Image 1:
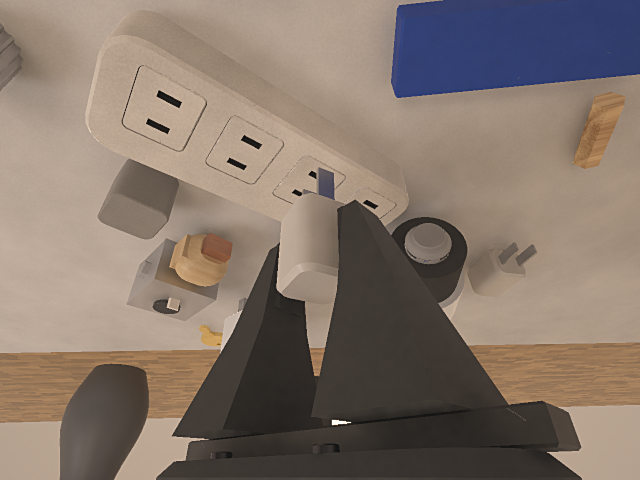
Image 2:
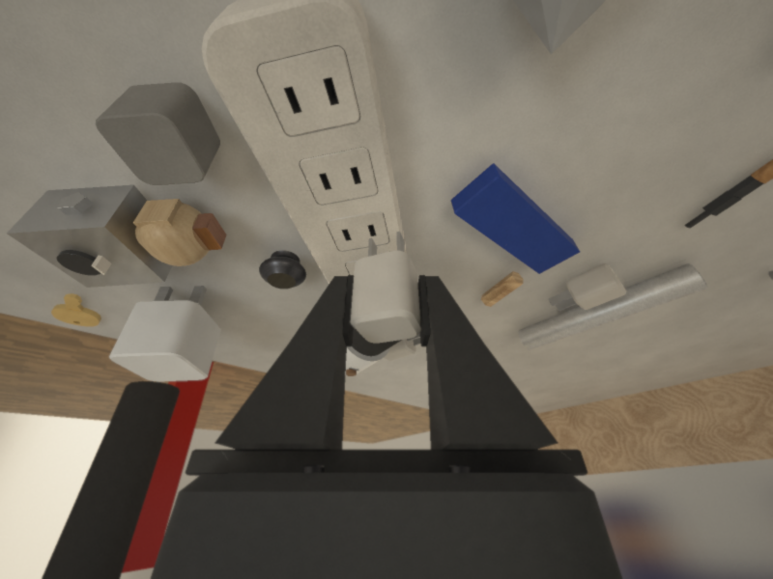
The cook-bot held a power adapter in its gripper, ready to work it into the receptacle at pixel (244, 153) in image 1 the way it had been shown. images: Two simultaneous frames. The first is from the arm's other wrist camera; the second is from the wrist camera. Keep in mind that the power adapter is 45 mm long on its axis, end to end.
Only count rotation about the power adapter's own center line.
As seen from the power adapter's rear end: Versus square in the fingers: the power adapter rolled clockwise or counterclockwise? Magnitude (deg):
19° counterclockwise
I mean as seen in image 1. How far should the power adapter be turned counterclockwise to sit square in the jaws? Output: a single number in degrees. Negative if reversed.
-19
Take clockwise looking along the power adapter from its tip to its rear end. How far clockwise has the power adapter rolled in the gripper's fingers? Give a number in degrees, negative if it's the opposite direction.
19
